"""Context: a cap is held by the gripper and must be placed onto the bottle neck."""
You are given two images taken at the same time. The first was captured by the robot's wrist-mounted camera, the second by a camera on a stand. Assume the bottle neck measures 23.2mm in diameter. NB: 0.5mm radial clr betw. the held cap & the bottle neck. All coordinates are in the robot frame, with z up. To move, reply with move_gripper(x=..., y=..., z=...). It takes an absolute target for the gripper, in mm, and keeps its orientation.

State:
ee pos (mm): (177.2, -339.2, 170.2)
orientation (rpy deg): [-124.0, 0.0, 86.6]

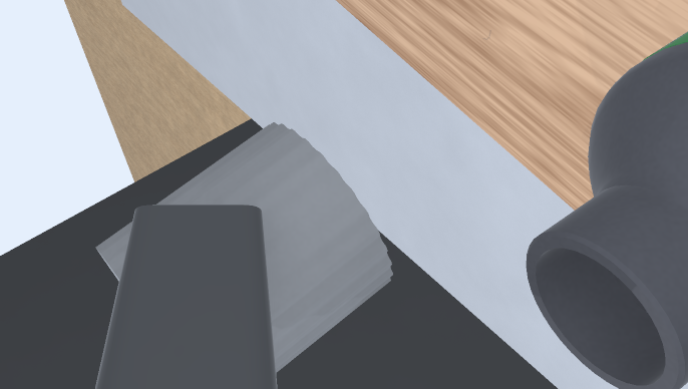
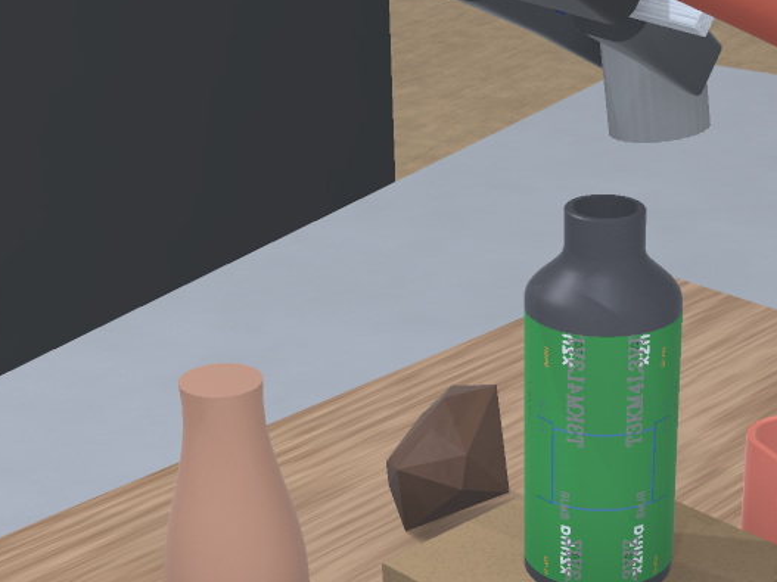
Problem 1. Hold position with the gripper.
move_gripper(x=177.2, y=-339.2, z=170.2)
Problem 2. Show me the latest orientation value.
[-124.0, 0.0, 86.6]
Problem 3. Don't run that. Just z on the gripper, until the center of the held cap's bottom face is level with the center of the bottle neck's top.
move_gripper(x=177.2, y=-339.2, z=158.6)
